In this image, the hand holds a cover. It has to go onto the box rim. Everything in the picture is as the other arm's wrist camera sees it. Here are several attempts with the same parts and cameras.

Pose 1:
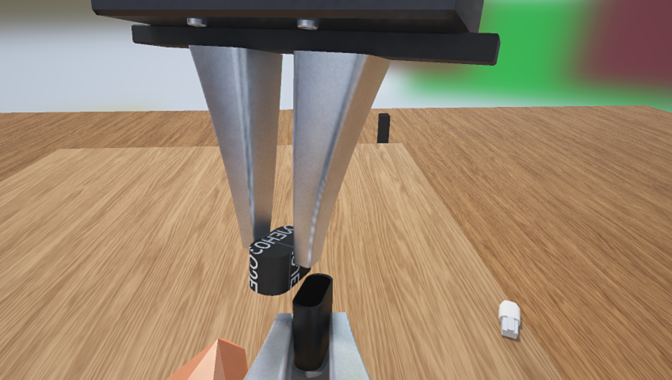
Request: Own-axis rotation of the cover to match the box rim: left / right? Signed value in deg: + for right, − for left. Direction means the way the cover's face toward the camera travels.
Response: 12
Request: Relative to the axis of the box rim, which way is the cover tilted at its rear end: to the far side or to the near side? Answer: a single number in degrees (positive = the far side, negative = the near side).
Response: -1
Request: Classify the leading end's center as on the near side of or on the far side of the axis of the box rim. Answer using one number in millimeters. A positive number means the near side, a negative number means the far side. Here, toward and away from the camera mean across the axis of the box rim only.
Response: -9.4
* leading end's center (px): (281, 275)
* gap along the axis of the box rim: 0.7 mm

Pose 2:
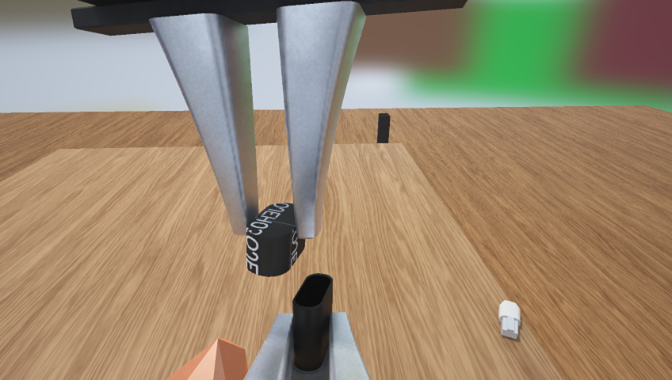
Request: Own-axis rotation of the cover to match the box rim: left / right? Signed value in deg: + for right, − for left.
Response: 1
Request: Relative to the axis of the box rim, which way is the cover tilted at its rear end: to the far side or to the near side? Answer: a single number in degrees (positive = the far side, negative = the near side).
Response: -4
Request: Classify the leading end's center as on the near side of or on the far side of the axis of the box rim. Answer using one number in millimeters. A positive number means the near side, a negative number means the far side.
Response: -7.4
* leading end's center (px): (277, 255)
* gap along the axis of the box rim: 10.1 mm

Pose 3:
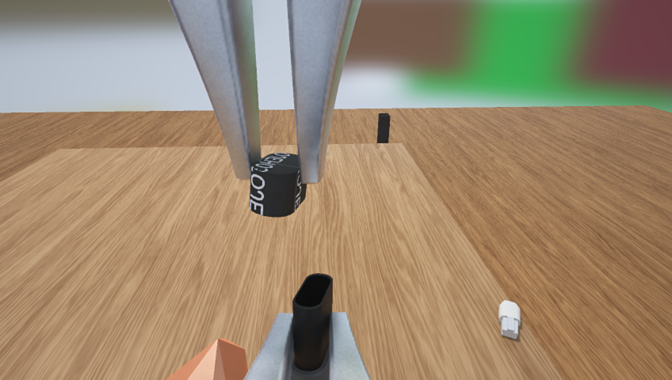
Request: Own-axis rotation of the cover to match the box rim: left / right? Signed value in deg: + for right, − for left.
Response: -3
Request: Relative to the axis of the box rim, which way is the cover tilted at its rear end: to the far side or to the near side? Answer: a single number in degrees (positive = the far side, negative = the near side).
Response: -3
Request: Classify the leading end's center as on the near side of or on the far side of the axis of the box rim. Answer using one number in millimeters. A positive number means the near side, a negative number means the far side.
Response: -11.3
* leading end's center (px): (279, 202)
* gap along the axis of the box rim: 28.4 mm

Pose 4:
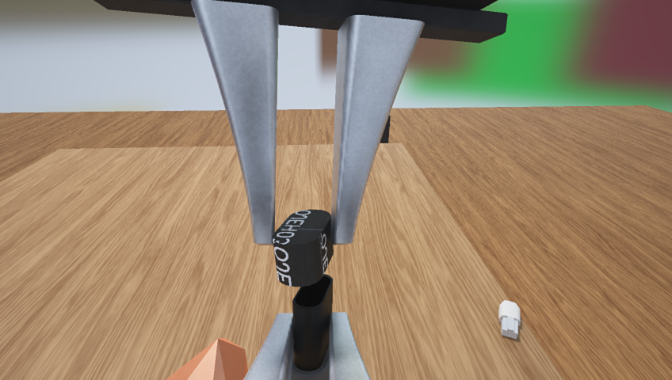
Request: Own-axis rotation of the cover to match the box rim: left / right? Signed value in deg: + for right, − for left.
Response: 0
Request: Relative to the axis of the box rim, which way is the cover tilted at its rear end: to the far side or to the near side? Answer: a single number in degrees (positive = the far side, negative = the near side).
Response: -1
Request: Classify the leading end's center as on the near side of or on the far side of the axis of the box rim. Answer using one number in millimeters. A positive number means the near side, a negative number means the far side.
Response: -0.7
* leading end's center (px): (307, 264)
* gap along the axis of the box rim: 9.6 mm

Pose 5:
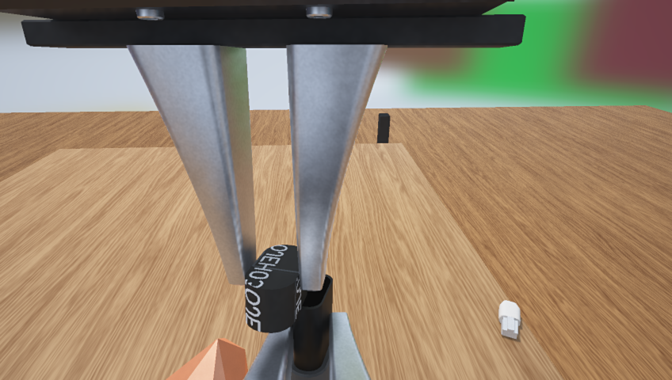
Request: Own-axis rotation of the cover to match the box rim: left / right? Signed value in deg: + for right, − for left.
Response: -3
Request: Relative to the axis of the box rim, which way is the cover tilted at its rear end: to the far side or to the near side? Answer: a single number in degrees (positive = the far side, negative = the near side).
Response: -1
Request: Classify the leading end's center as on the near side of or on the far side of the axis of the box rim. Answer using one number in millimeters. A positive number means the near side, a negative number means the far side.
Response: 8.3
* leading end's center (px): (278, 304)
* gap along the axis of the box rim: 0.5 mm

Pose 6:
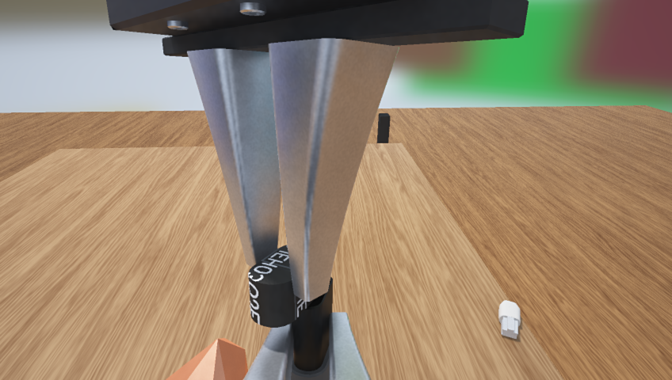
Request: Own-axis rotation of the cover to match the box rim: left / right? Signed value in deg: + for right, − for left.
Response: 12
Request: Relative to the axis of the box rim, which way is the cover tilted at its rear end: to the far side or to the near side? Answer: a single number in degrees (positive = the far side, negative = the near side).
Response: 0
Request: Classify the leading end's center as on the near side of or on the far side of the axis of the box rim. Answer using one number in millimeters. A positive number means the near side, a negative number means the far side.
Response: 6.5
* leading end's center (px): (287, 301)
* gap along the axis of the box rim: 0.2 mm

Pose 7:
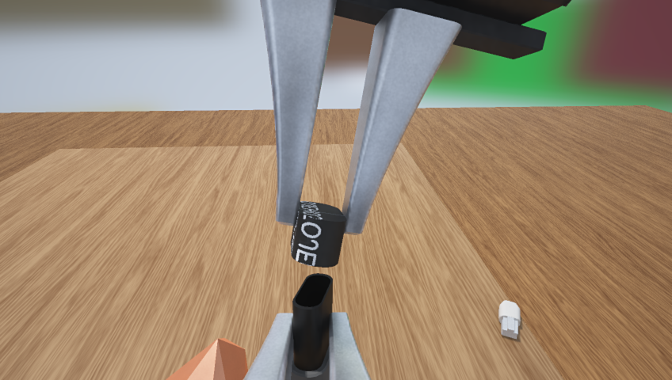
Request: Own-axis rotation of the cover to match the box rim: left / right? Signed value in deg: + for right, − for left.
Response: -20
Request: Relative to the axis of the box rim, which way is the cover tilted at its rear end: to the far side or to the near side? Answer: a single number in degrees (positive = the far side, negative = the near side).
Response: 9
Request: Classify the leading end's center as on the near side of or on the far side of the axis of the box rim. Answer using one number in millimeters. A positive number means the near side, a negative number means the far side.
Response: 0.2
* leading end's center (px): (313, 252)
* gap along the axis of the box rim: 14.4 mm
